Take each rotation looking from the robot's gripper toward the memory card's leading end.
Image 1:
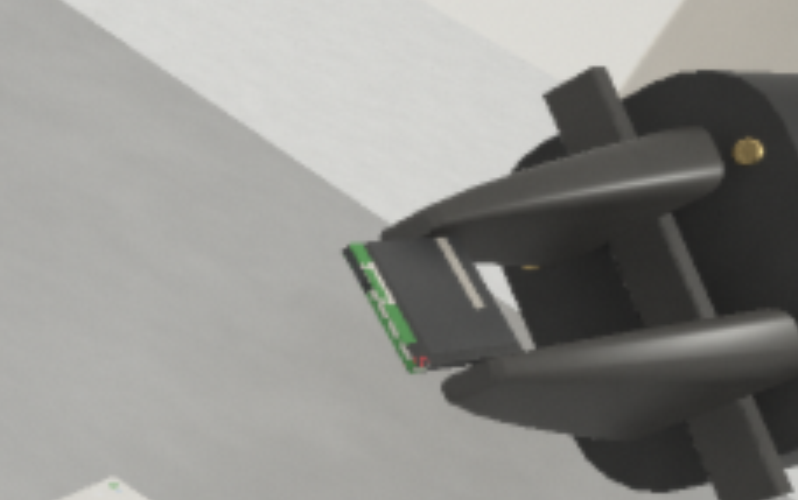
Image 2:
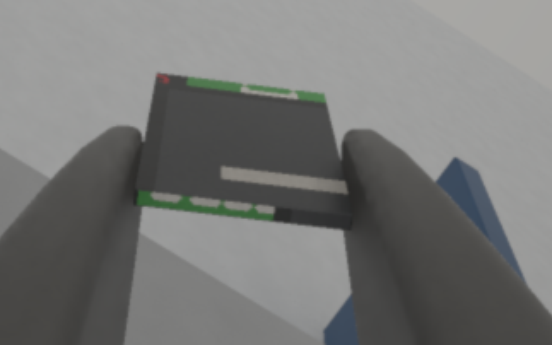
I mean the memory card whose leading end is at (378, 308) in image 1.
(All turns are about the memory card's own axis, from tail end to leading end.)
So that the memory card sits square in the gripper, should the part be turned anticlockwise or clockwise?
anticlockwise

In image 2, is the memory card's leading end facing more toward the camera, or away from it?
away

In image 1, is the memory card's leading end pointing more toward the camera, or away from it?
toward

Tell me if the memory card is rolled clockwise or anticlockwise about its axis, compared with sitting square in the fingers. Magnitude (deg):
7° clockwise
